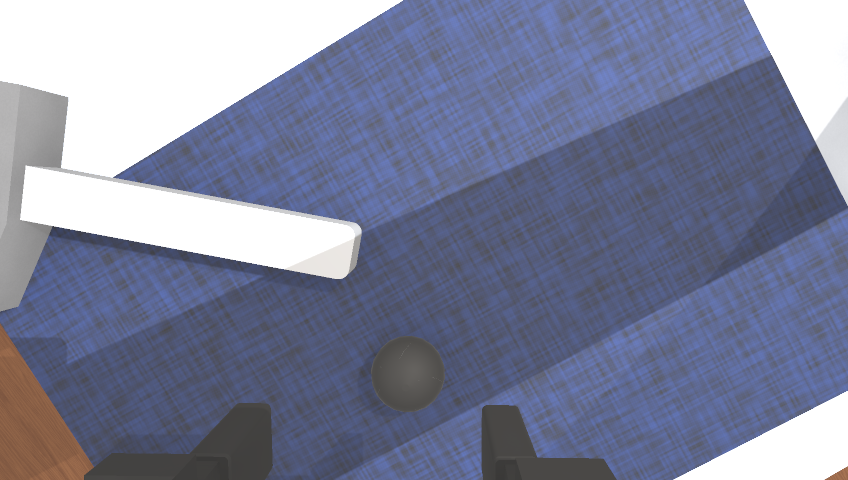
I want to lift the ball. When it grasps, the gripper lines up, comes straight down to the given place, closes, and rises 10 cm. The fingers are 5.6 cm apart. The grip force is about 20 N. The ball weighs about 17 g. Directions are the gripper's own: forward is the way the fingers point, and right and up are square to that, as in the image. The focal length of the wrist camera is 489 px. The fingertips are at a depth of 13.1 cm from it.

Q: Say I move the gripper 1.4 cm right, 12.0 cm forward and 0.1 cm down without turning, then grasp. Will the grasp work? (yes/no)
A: no

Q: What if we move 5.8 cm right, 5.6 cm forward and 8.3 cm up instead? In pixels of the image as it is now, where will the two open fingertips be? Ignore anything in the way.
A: [475, 143] and [630, 142]

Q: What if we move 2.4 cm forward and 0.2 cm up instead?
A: [297, 391] and [474, 393]

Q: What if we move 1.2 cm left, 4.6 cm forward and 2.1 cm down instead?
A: [282, 428] and [435, 430]
